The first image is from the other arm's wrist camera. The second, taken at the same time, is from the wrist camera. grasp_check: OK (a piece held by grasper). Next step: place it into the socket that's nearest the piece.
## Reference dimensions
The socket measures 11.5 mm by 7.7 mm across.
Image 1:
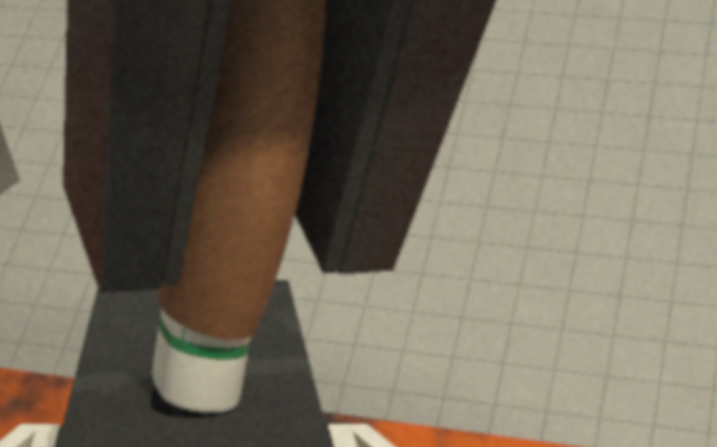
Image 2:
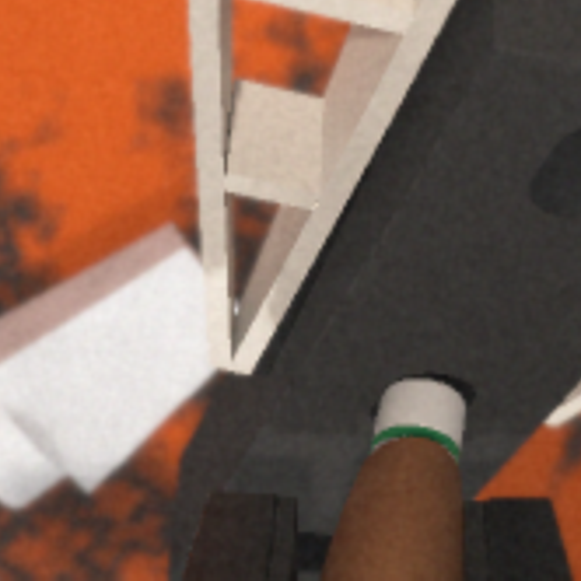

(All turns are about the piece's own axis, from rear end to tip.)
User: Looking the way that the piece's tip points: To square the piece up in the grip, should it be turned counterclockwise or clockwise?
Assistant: counterclockwise
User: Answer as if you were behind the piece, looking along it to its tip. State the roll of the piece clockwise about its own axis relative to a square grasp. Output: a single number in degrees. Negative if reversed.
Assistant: 6
